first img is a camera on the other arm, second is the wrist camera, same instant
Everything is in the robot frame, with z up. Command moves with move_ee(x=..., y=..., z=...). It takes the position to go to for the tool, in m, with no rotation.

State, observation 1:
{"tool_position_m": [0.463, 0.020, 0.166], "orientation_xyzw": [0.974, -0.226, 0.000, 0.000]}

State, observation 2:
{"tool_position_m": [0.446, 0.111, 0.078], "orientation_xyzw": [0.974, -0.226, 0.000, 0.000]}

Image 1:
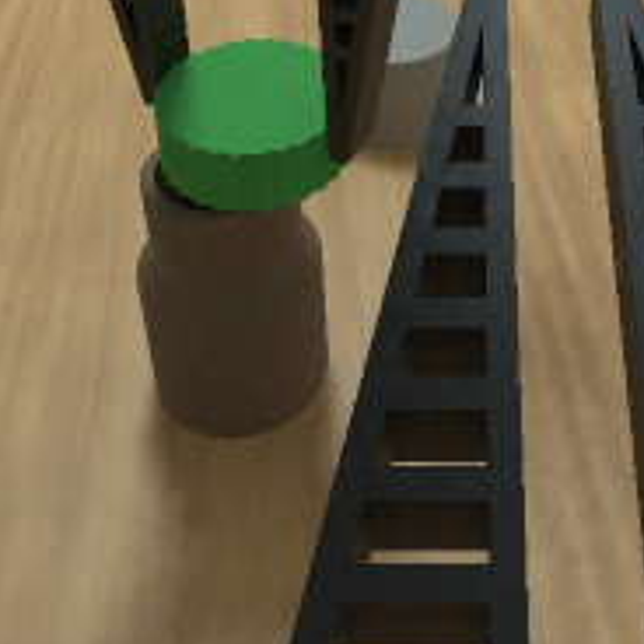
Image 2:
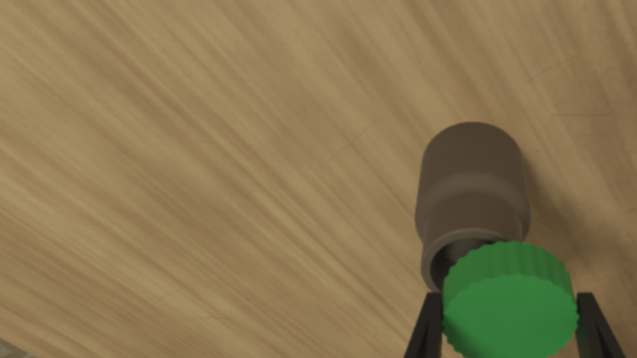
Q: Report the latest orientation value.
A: [0.974, -0.226, 0.000, 0.000]
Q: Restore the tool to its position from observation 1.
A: move_ee(x=0.463, y=0.020, z=0.166)
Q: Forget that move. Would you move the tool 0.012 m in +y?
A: move_ee(x=0.446, y=0.123, z=0.078)
